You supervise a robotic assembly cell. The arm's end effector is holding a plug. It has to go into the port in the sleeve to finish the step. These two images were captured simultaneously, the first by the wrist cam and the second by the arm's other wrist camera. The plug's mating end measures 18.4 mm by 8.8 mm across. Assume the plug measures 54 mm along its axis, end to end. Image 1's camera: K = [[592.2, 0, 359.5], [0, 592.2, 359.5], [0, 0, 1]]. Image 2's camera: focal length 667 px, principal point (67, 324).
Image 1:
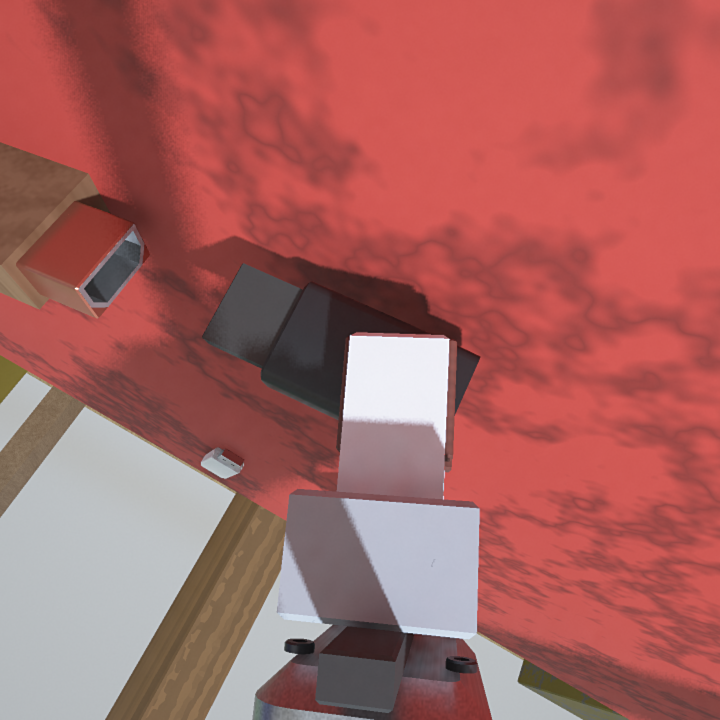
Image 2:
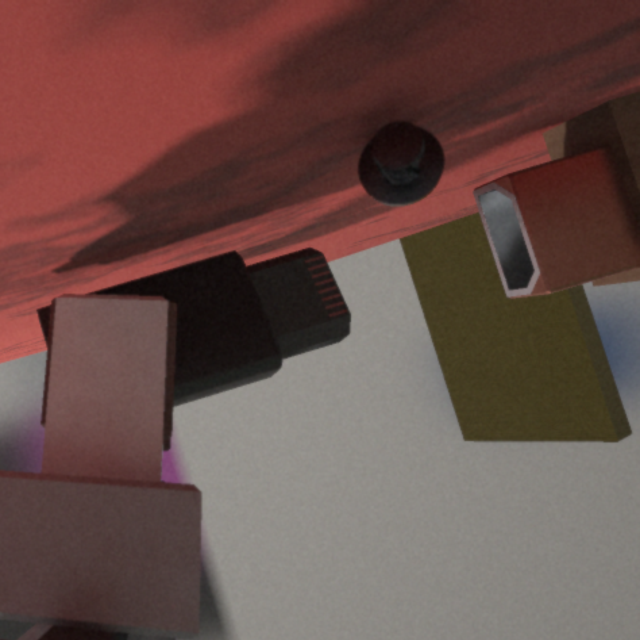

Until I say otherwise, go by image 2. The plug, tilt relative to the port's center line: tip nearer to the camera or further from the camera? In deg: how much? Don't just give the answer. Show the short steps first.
Tip at (329, 291)
20 mm back along its center line: (229, 320)
If it were straight, that would be at (227, 321)
The difference has a component of 2.0 px nearer to the camera
At about 0.95 px/mm, that's 2.0 / 0.95 = 2.1 mm
Its rear end leans asin(2.1 / 20) = 6° that way, so its tip points further from the camera
Answer: Further, 6°

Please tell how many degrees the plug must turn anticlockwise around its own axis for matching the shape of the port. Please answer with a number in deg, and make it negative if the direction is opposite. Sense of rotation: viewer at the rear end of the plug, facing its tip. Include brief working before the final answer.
Across its tip, its midline runs from (310, 248) to (349, 335)
Matched to the port, that would run from (314, 244) to (344, 337)
So it's rolled about 15° anticlockwise
Answer: -15

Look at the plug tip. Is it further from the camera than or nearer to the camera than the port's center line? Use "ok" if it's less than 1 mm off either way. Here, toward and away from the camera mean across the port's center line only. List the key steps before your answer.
Image 2: tip at (329, 291), port at (507, 239)
Image 1: tip at (227, 306), port at (116, 270)
Let g be the gap along the axis, d the offset away from image 2's camera, and s the offset downward in image 2
s ≈ -0.1 mm
In image 2 it looks 29.4 mm out along the axis: 0.86 g + 0.51 d = 29.4
In image 1 it looks 23.3 mm out along the axis: 0.8 g - 0.54 d - 0.26 s = 23.3
Solving: g = 31.8 mm, d = 4.0 mm
Answer: Further
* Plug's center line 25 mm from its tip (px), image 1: (329, 352)
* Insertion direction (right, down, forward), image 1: [-0.91, -0.36, 0.23]
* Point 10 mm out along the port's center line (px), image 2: (453, 255)
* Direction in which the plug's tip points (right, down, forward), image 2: [0.96, -0.28, 0.06]
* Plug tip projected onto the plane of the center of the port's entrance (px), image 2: (495, 242)
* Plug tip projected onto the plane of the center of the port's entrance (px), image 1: (110, 260)

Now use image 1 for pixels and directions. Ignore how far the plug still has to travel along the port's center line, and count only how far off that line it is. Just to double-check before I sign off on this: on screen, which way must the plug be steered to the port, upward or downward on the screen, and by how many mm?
Downward, 1.8 mm
